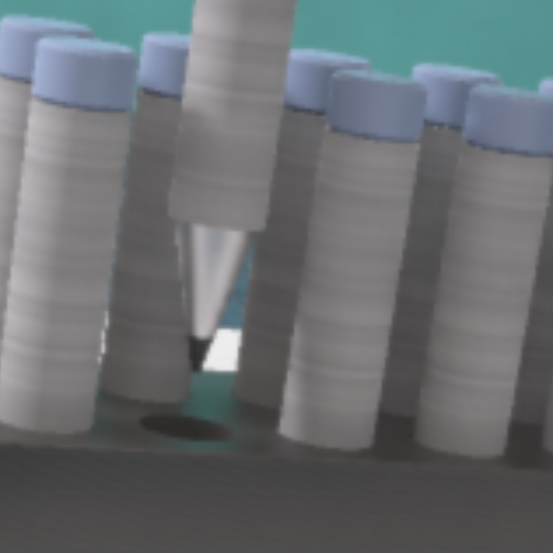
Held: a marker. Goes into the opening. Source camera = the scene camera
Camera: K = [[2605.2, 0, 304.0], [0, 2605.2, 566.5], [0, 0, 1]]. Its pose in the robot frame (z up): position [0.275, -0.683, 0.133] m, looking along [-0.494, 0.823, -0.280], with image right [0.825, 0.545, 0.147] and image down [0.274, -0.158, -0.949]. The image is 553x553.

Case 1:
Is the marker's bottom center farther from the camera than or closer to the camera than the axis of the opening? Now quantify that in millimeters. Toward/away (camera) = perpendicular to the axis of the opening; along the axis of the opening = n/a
Can't tell exactly from this view: somewhere between 2.0 mm closer and 9.0 mm farther. I'd look again from closer, or from another side.

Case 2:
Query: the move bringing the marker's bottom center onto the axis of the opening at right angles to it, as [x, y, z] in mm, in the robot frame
[-0.1, 0.0, 0.0]

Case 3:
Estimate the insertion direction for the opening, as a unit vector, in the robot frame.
[0.00, 0.00, -1.00]

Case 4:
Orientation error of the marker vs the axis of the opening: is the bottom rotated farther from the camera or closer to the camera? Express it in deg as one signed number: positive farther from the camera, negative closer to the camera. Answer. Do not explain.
0

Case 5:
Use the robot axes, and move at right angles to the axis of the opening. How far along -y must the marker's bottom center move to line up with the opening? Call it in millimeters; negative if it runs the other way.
0.0

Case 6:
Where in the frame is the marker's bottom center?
(195, 371)

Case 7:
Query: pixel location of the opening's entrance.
(187, 427)

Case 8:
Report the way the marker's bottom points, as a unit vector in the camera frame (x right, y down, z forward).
[-0.14, 0.95, 0.27]

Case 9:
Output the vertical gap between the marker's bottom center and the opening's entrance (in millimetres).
10.4

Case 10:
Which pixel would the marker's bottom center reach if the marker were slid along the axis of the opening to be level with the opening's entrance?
(187, 427)

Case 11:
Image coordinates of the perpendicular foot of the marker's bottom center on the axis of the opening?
(195, 371)
